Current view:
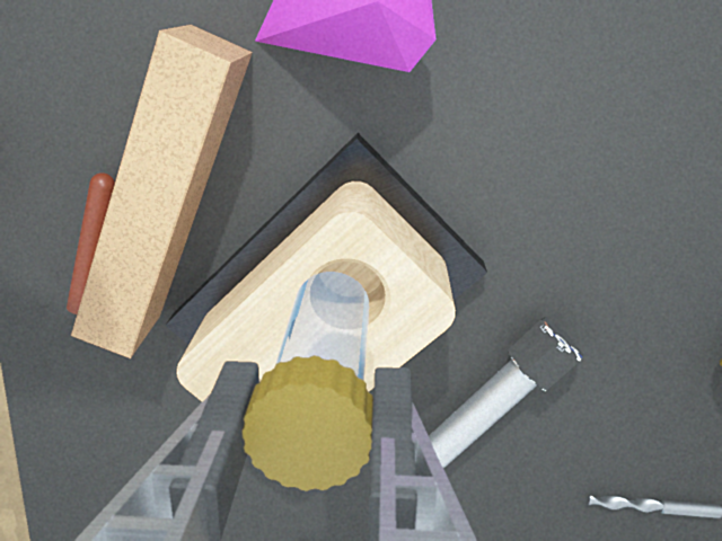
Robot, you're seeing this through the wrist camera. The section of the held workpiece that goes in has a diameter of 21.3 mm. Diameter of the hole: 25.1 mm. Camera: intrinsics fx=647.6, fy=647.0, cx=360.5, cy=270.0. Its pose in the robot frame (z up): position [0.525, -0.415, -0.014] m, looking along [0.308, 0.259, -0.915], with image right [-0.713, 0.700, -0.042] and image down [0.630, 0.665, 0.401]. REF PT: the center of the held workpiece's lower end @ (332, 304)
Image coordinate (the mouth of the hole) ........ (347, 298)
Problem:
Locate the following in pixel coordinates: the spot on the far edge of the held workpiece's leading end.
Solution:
(327, 332)

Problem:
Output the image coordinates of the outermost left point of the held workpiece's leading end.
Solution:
(299, 298)

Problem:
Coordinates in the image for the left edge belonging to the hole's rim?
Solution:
(309, 292)

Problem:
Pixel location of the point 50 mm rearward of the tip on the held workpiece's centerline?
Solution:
(313, 407)

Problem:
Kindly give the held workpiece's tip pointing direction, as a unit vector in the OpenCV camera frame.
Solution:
[0.04, -0.40, 0.92]

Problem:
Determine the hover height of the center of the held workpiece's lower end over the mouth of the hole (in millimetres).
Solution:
24 mm

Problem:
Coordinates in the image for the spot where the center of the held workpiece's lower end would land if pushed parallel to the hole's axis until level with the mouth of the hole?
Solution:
(338, 270)

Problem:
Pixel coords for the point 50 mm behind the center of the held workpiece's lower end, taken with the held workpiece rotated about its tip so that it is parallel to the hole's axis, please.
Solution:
(313, 407)

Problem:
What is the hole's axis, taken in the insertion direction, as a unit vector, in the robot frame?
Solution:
[0.00, 0.00, -1.00]

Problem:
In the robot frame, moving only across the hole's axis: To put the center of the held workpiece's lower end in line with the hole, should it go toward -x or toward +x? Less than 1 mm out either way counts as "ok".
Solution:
+x

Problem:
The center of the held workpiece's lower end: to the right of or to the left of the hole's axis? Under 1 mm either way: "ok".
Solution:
Left

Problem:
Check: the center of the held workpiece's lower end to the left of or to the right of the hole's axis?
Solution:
Left

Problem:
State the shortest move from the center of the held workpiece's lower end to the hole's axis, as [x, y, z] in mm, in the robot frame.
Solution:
[5.1, 9.0, 0.0]

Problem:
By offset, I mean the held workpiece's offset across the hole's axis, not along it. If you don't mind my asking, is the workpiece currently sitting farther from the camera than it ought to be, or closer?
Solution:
closer

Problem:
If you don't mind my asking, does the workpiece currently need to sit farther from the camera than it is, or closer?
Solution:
farther
